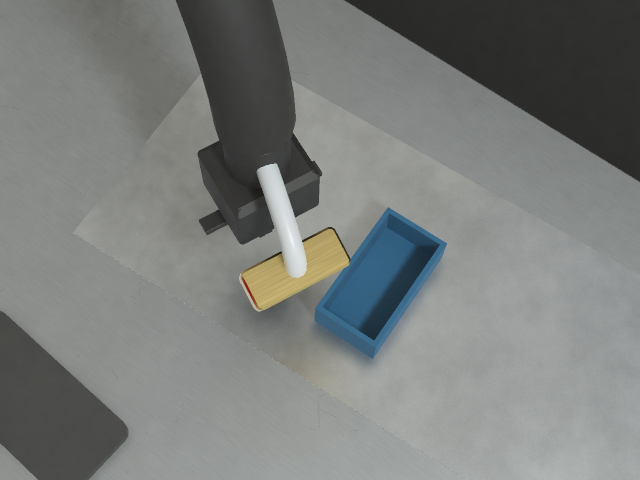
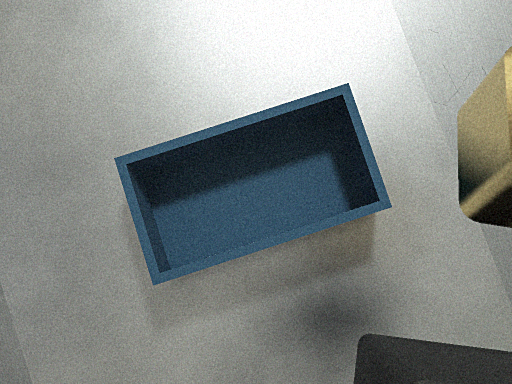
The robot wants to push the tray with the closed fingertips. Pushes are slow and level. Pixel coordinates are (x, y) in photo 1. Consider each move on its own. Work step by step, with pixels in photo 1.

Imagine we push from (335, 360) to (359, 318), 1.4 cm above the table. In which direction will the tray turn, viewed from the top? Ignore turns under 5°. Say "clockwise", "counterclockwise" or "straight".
Center of mass: (380, 283)
The line of the push goes through the center of mass.
That leaves almost no lever to turn it.
Answer: straight

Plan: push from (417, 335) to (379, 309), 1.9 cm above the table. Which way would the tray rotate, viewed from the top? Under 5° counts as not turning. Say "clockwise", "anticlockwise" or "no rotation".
Center of mass: (380, 283)
Looking along the push, its line passes 2.0 cm left of the center of mass.
Pushing on the left turns it clockwise.
Answer: clockwise

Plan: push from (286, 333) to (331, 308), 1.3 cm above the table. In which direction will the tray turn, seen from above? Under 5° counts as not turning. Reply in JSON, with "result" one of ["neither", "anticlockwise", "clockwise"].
Center of mass: (380, 283)
Looking along the push, its line passes 0.1 cm left of the center of mass.
That leaves almost no lever to turn it.
Answer: {"result": "neither"}

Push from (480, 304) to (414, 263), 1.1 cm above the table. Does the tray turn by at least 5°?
Center of mass: (380, 283)
Looking along the push, its line passes 3.1 cm right of the center of mass.
Pushing on the right turns it counterclockwise.
Answer: Yes.

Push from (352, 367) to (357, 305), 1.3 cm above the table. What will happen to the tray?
Center of mass: (380, 283)
Looking along the push, its line passes 1.7 cm left of the center of mass.
Pushing on the left turns it clockwise.
Answer: It slides, and turns clockwise by about 10° (seen from above).
